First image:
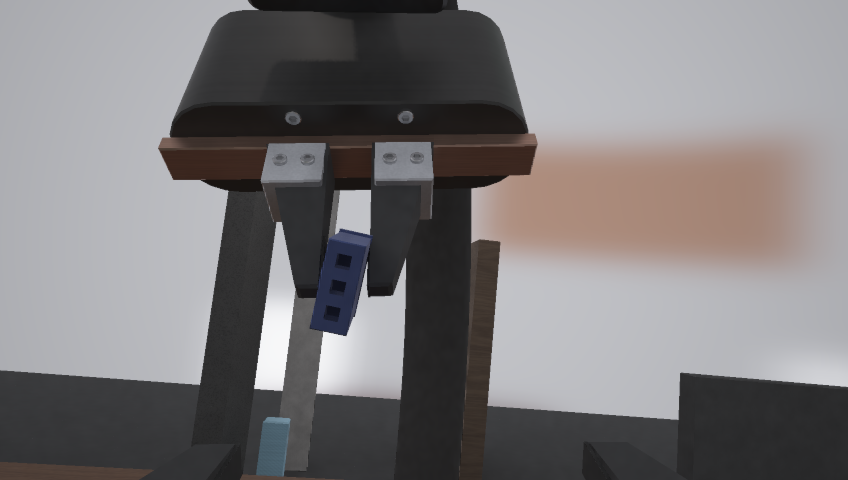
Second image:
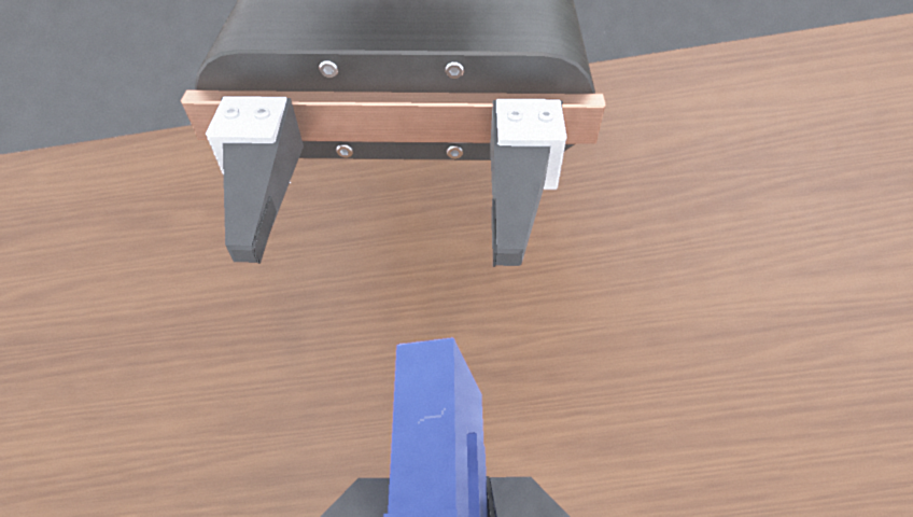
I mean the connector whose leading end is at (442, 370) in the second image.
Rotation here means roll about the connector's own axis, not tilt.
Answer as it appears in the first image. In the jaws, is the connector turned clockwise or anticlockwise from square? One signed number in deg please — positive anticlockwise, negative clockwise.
-14
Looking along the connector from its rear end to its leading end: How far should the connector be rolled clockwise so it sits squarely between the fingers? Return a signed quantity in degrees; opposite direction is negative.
14
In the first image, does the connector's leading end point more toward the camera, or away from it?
toward
